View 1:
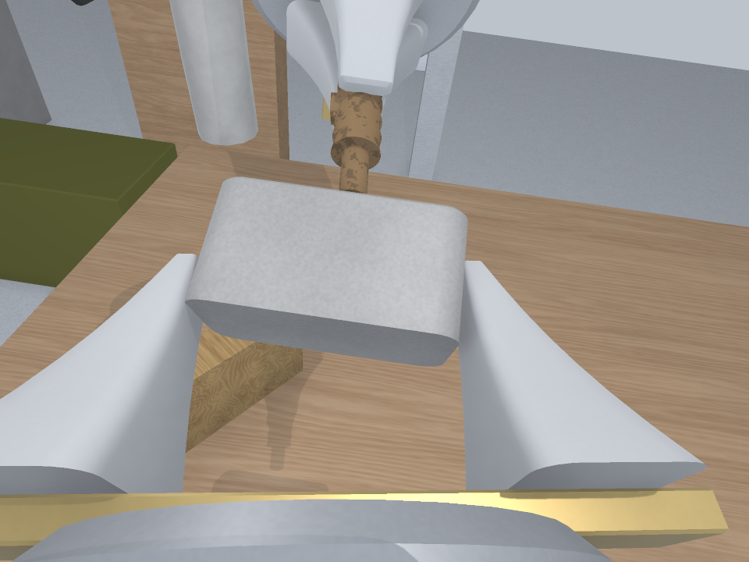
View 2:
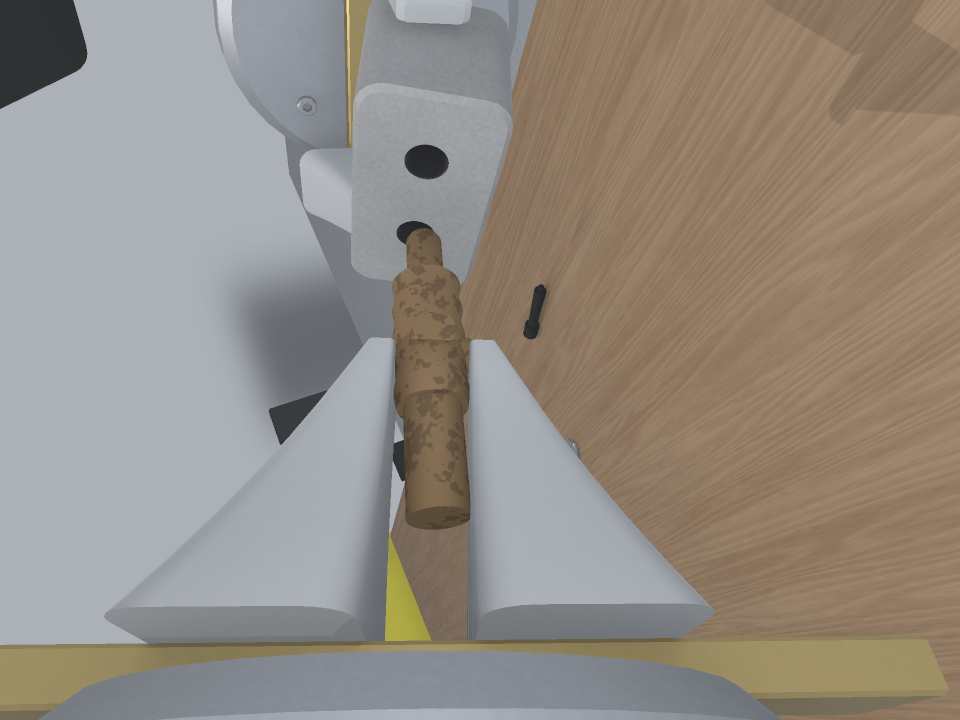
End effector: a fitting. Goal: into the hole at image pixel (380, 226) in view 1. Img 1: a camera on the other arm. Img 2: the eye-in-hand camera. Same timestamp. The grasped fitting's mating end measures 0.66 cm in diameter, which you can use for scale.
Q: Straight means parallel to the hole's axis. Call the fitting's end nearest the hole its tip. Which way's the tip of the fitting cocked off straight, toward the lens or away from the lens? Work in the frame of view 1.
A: Toward
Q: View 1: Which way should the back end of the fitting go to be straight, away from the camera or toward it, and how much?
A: Toward the camera, 5 degrees.
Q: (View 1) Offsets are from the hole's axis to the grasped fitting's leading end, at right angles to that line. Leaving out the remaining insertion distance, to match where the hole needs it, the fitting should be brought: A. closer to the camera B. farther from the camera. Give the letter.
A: A
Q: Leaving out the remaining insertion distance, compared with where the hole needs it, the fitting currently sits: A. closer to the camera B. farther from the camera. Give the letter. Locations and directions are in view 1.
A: B
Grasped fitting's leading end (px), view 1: (352, 196)
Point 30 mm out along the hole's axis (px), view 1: (396, 120)
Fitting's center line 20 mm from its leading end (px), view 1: (357, 131)
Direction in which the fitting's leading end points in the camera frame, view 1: [-0.04, 0.90, -0.44]
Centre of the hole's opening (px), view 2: (415, 234)
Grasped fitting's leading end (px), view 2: (423, 238)
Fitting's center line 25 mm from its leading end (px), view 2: (429, 345)
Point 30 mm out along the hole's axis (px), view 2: (407, 361)
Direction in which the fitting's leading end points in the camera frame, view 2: [-0.09, -0.82, 0.56]
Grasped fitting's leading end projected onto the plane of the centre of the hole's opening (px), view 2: (425, 210)
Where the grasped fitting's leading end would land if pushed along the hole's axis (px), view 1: (347, 224)
